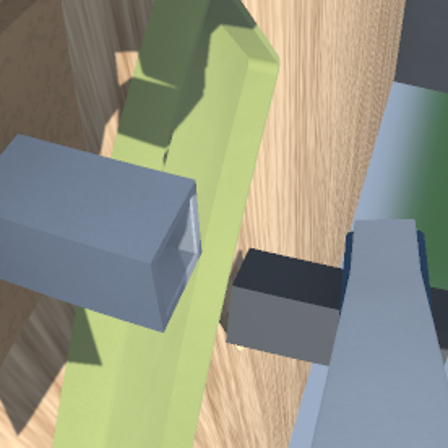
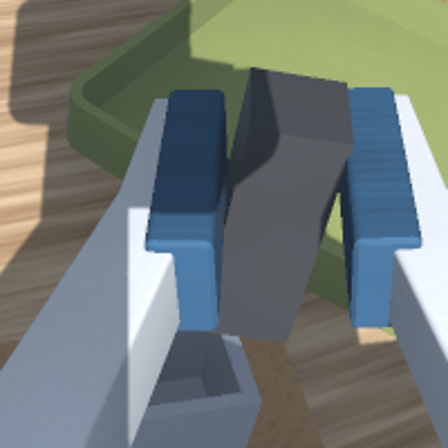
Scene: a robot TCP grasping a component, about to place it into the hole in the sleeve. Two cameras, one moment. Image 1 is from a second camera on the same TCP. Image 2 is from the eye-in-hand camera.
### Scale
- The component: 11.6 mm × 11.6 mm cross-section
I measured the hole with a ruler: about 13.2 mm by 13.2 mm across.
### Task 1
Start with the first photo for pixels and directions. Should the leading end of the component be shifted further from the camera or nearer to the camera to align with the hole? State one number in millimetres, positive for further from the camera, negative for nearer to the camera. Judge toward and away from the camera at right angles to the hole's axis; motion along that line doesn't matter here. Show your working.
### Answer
The first photo: leading end at [237, 294], hole at [178, 257]
The second photo: leading end at [243, 304], hole at [182, 358]
Let g be the gap along the axis, d the offset away from the first photo's camera, and s the offset downward in the first photo
s ≈ 3.3 mm
In the first photo it looks 10.8 mm out along the axis: 0.95 g + 0.3 d = 10.8
In the second photo it looks 8.9 mm out along the axis: 0.56 g + 0.71 d - 0.43 s = 8.9
Solving: g = 9.0 mm, d = 7.4 mm
So: -7.4
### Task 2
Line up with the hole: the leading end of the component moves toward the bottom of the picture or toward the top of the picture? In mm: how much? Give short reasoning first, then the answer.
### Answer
Leading end at [237, 294], hole at [178, 257]
Gap along the axis ≈ 9.1 mm
Pushed straight in, it lands at [186, 280]
Its miss has a component of 20.1 px toward the bottom of the picture
Scale that way ≈ 6.13 px/mm
Offset = 20.1 / 6.13 = 3.3 mm
So: Up, 3.3 mm
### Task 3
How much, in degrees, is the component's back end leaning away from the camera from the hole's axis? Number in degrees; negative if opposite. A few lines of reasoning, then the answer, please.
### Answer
If it were straight, the component would be seen about 78° from end-on
It's seen about 82° from end-on
Its back end leans 82 - 78 = 4° further from the camera, so its leading end points nearer to the camera
So: +4
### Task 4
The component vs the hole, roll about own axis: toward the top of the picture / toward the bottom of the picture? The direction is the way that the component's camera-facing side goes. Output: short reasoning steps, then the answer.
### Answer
Across its leading end, its midline runs from [234, 321] to [241, 265]
Matched to the hole, that would run from [237, 314] to [238, 273]
So it's rolled about 18° toward the top of the picture
So: Up
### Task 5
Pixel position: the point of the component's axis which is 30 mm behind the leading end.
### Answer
[416, 333]
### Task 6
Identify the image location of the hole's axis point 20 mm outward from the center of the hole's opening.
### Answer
[300, 289]
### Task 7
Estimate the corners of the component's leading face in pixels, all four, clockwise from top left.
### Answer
[249, 247], [242, 302], [225, 342], [232, 285]
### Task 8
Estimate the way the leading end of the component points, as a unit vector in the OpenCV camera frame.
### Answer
[-0.98, -0.21, -0.01]
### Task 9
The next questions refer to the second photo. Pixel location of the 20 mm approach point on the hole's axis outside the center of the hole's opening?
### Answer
[200, 271]
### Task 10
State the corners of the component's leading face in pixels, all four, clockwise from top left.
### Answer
[203, 267], [285, 279], [286, 342], [198, 331]
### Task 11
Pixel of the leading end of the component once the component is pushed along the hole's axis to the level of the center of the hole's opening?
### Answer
[233, 341]
